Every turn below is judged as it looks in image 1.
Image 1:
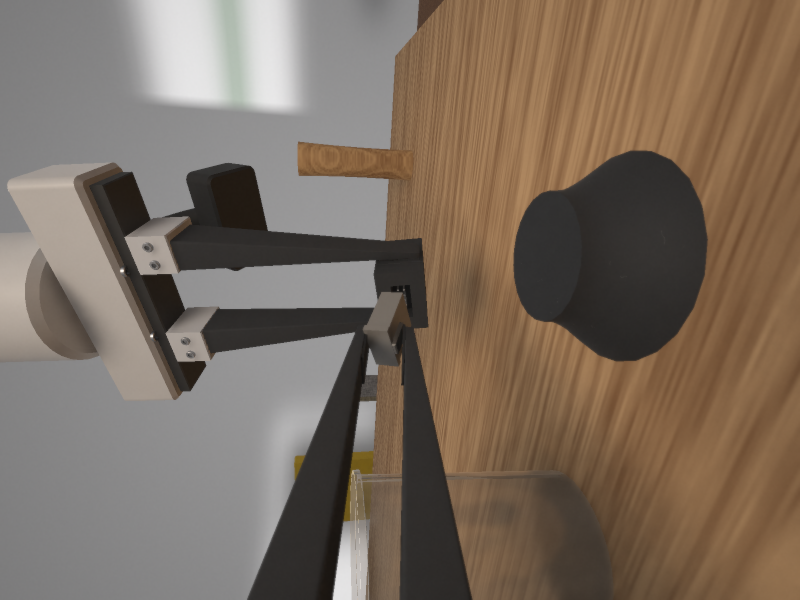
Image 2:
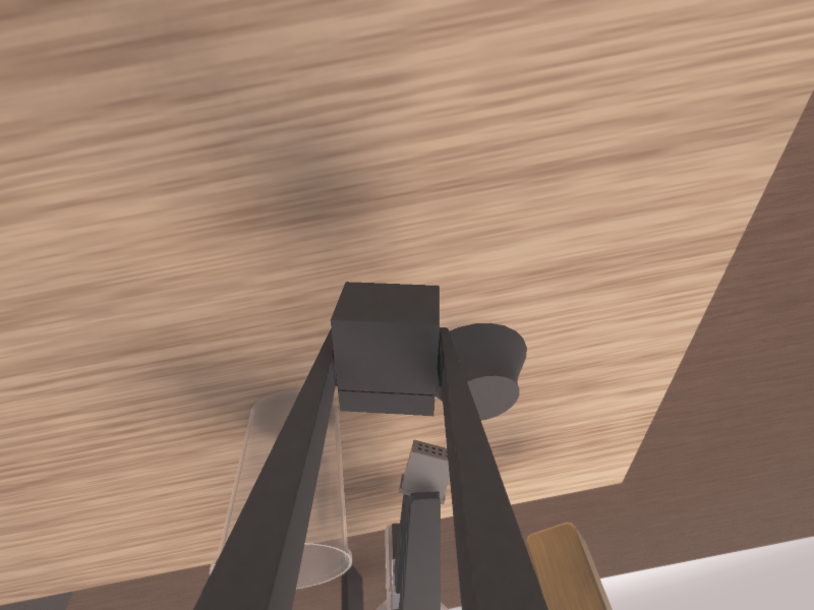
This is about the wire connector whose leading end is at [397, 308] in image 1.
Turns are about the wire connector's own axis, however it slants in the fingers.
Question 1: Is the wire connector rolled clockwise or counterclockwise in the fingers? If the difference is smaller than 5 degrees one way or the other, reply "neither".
counterclockwise
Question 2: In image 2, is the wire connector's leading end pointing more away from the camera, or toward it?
toward
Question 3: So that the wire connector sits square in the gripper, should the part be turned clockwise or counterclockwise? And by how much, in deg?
clockwise, 14 degrees
